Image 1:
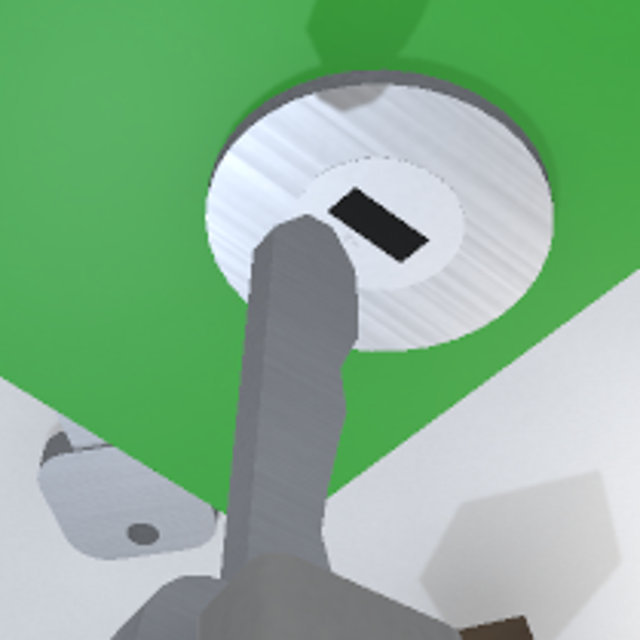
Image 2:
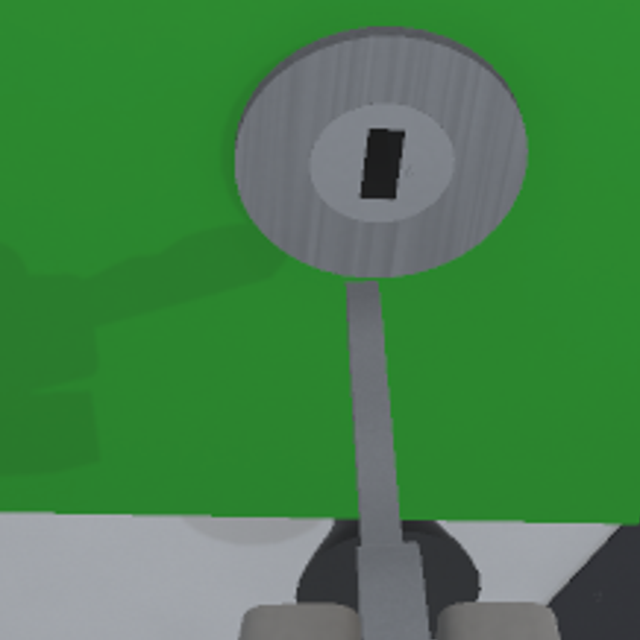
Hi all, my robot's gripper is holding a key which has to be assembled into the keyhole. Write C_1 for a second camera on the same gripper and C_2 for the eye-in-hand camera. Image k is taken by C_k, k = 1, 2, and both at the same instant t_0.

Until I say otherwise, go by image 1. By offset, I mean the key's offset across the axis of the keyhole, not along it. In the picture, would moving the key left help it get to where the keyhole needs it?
No
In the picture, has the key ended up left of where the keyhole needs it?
Yes
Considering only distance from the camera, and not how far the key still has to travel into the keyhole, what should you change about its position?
Move it farther from the camera
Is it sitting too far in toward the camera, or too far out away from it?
Too far in toward the camera
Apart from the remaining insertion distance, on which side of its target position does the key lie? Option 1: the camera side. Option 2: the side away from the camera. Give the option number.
1
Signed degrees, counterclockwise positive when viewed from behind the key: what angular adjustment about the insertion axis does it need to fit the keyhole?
-7
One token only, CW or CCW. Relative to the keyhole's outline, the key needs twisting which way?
CW
